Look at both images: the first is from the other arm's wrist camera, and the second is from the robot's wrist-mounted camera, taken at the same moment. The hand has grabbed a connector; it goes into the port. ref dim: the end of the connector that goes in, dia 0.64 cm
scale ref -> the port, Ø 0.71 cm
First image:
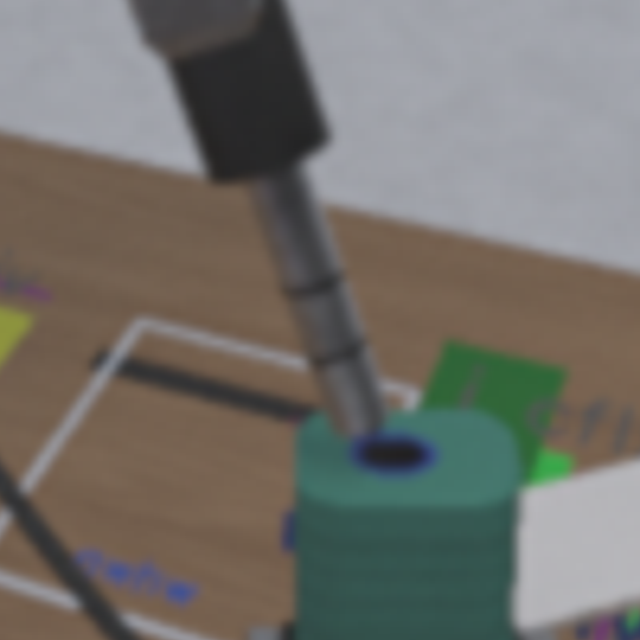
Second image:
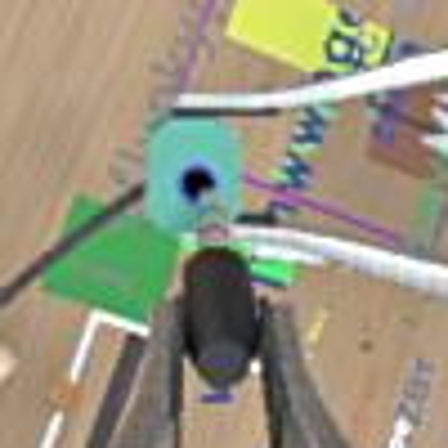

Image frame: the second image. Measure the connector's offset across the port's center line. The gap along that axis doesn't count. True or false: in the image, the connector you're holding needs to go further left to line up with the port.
True

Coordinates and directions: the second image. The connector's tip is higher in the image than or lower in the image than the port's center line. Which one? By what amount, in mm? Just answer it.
3.2 mm lower

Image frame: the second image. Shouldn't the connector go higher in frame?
Yes

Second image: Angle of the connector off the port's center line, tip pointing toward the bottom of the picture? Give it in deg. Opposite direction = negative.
-18

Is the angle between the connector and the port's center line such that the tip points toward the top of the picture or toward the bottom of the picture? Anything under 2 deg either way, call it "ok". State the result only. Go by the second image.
up
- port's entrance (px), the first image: (393, 454)
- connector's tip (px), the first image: (364, 428)
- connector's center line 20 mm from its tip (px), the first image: (302, 251)
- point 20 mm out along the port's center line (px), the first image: (396, 275)
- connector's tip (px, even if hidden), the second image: (210, 202)
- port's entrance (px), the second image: (197, 184)
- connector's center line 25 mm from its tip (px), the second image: (215, 263)
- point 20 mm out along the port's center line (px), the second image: (201, 196)
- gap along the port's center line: 4.4 mm
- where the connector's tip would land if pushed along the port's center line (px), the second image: (209, 199)
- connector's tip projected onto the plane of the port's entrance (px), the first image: (363, 466)
